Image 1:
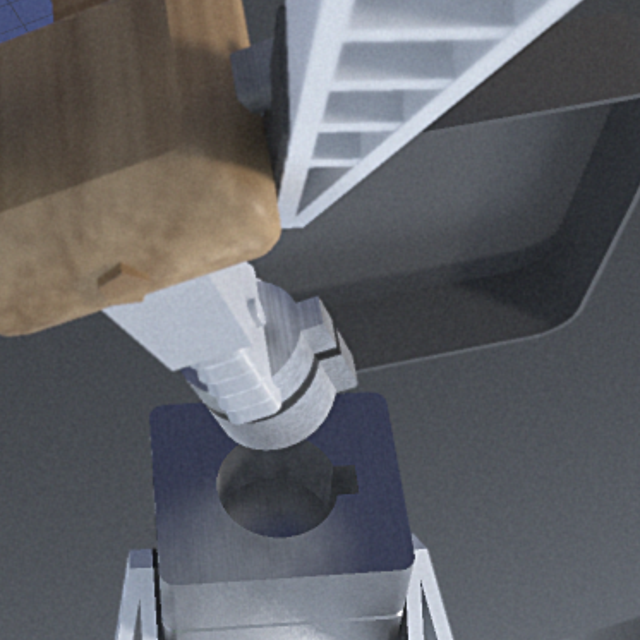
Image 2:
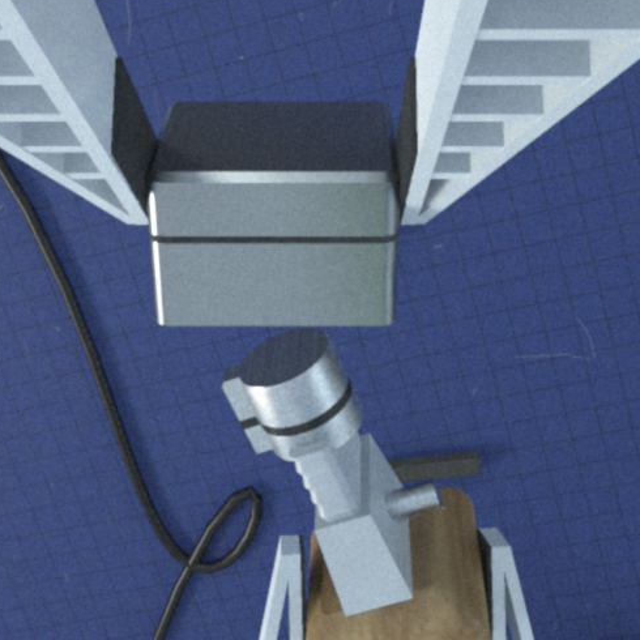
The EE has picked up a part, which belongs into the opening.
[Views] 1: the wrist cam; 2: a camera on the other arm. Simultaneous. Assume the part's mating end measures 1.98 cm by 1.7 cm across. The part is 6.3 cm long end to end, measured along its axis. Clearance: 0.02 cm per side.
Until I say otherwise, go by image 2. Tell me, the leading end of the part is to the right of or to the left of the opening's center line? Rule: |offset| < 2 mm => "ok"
ok

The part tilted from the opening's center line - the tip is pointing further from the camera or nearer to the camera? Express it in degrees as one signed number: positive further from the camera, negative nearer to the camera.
1.7

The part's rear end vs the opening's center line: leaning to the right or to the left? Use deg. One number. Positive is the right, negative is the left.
21.6

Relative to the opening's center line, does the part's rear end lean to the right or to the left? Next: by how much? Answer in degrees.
21.6 degrees right

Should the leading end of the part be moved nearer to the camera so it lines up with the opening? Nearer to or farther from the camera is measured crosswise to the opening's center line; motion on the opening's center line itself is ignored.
yes

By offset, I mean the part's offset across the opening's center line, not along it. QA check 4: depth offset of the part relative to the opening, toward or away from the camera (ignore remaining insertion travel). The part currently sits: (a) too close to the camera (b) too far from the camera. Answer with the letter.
b

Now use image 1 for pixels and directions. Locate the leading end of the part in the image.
(278, 397)

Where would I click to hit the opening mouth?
(277, 484)

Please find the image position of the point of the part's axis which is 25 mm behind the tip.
(210, 295)

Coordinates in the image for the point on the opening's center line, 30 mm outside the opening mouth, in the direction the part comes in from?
(286, 360)

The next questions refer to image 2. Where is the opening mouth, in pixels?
(278, 276)

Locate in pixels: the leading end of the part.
(283, 356)

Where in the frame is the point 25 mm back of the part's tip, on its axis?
(337, 468)

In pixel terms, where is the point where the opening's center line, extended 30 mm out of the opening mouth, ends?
(282, 431)

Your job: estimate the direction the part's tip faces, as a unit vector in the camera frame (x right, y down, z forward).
[-0.37, -0.83, -0.42]

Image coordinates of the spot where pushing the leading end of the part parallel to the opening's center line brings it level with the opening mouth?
(281, 266)

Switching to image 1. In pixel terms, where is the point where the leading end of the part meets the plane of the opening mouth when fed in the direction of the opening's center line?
(273, 464)

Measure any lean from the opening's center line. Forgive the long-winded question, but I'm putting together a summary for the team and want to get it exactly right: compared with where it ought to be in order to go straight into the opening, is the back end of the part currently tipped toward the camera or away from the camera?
Toward

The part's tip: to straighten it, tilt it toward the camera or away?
Toward, by 4.3°.
